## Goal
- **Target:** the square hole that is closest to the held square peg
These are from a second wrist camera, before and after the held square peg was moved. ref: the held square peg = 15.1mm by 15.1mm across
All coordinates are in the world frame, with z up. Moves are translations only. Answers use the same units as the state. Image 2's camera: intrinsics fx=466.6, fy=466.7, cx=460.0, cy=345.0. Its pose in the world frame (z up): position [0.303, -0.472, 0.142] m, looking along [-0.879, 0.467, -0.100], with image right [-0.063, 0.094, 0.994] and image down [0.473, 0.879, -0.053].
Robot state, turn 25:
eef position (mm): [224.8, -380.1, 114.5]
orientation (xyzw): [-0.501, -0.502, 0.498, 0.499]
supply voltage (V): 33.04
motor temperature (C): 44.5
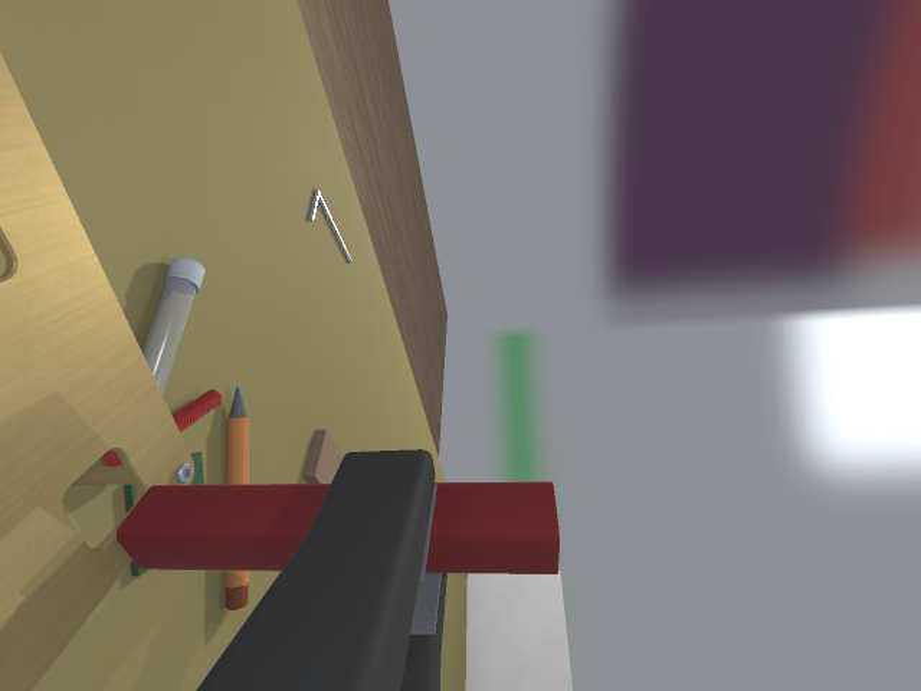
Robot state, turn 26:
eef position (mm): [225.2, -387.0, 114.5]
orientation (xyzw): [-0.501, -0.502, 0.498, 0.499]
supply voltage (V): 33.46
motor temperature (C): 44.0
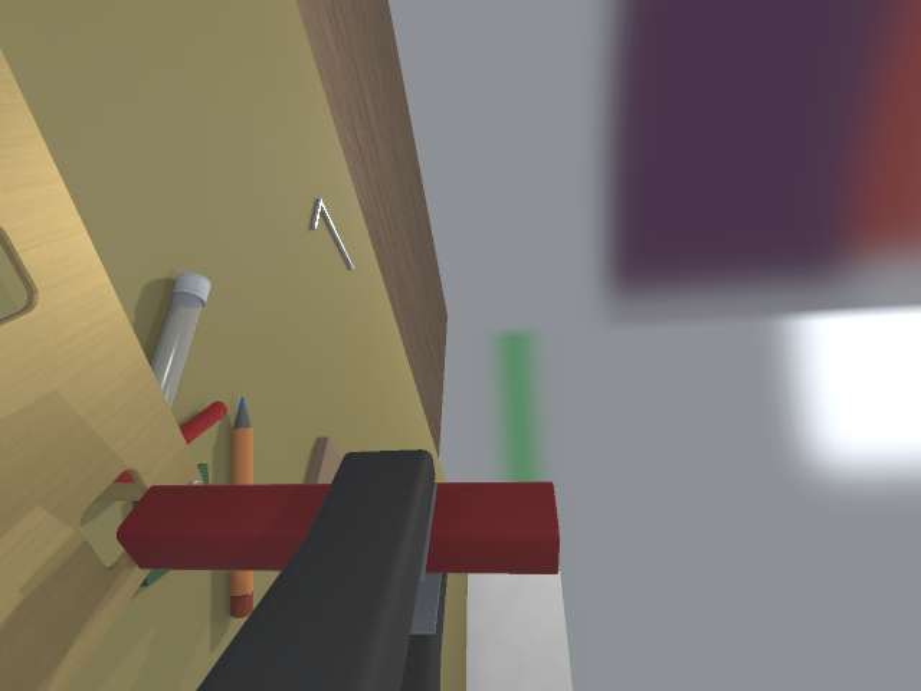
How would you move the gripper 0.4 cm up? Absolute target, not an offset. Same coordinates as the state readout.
[225.2, -387.0, 118.5]
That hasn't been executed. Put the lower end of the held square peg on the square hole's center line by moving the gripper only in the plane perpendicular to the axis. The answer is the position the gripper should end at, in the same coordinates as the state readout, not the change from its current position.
[227.4, -392.5, 114.5]
